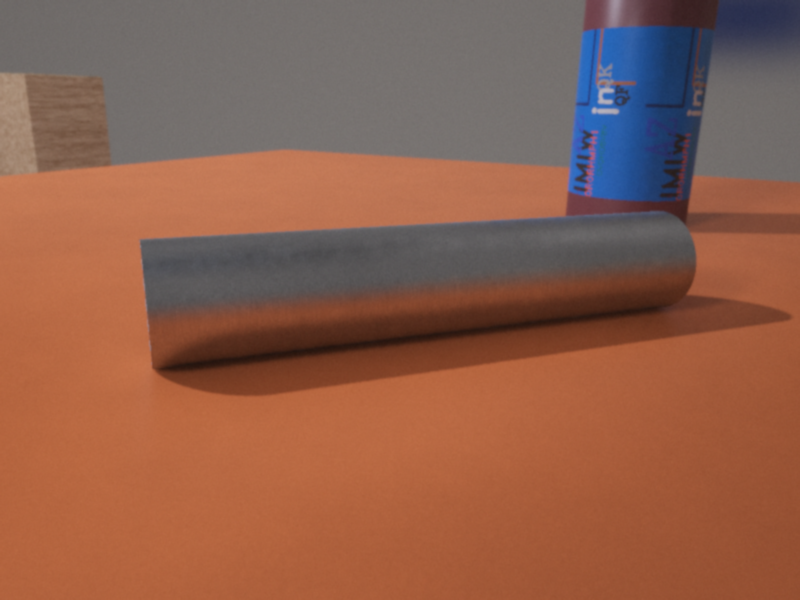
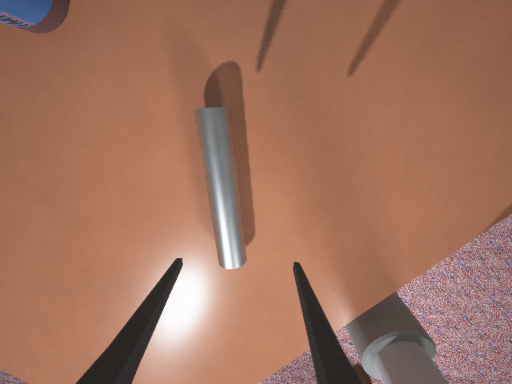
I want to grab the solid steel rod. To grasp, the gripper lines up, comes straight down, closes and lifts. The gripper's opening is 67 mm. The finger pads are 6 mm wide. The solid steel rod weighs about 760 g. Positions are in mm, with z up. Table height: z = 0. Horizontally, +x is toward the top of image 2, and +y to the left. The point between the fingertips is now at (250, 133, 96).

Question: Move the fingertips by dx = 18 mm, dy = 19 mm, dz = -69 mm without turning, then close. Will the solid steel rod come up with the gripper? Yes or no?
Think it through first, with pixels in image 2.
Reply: Open fingertips: (182, 193) and (260, 196)
Their height above the table: 27 mm
Way in: clear.
The fingers overlap it by 3 mm from their tips.
They meet a corner or a slope.
That's too steep for friction to hold.
Answer: No

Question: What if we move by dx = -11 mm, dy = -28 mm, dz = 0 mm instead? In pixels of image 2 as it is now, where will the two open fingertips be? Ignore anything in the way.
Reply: (229, 276) and (337, 280)

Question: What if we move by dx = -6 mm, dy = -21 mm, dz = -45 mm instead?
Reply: (227, 232) and (310, 235)

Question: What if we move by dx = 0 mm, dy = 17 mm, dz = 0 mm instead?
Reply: (153, 261) and (264, 265)

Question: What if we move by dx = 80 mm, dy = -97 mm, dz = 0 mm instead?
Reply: (365, 122) and (501, 128)

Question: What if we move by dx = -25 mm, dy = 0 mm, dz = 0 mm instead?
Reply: (186, 294) and (291, 298)

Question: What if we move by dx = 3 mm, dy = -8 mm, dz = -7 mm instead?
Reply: (197, 250) and (303, 254)

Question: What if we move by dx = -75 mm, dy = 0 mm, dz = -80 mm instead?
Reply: (213, 272) and (277, 275)

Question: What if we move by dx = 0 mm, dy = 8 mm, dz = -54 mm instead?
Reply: (192, 220) and (273, 223)
